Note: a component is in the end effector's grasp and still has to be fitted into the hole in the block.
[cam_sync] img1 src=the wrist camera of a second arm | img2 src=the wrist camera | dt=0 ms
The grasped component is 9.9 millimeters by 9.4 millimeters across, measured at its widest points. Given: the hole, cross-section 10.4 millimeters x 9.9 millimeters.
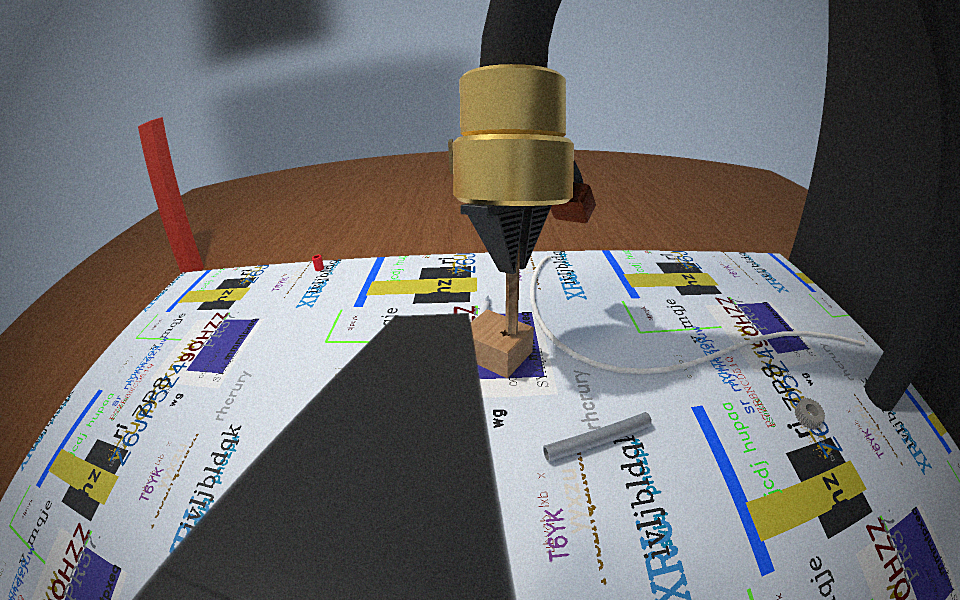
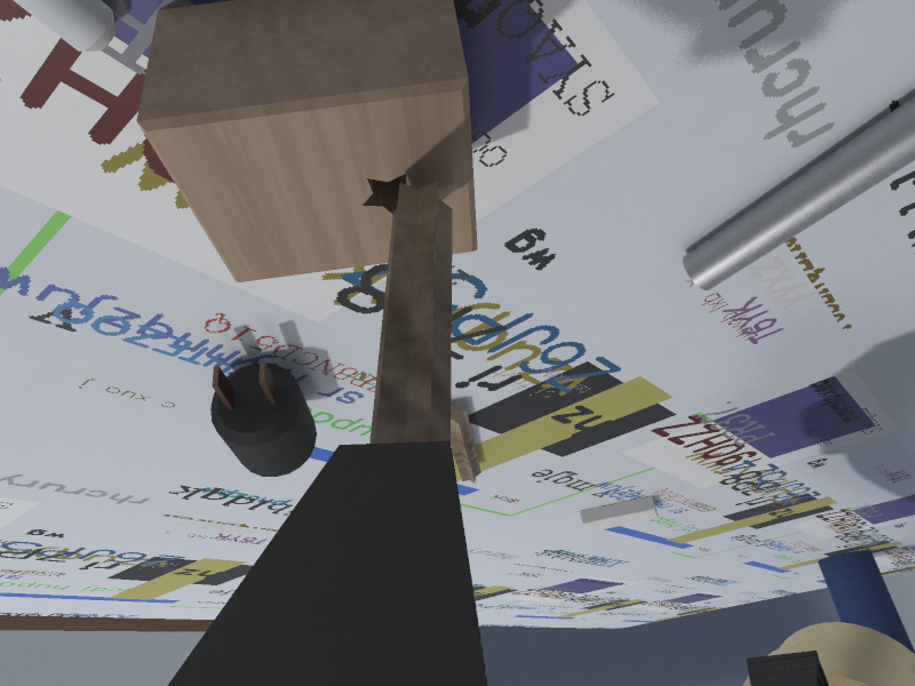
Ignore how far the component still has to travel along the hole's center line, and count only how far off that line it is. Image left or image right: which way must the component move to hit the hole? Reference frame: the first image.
Image left
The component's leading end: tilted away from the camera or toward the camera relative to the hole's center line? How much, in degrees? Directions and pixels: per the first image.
toward, 12°
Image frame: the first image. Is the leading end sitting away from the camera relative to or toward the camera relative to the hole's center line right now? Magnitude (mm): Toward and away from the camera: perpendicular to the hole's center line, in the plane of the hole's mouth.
toward, 2 mm
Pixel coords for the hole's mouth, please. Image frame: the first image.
(506, 333)
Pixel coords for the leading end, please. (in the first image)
(511, 332)
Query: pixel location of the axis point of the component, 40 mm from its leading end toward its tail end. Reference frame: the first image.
(512, 283)
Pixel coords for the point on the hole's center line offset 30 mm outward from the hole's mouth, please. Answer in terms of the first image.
(506, 301)
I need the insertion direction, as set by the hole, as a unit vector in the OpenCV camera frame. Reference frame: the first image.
[0.03, 0.84, 0.55]
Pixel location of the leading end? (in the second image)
(421, 202)
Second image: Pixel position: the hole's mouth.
(390, 194)
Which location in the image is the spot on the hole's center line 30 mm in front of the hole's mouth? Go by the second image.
(404, 350)
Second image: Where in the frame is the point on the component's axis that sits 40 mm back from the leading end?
(410, 404)
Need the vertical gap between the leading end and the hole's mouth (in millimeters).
3 mm
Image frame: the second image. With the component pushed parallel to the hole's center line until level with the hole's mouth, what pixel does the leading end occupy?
(420, 189)
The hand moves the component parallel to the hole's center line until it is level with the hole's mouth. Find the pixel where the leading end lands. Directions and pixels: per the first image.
(511, 335)
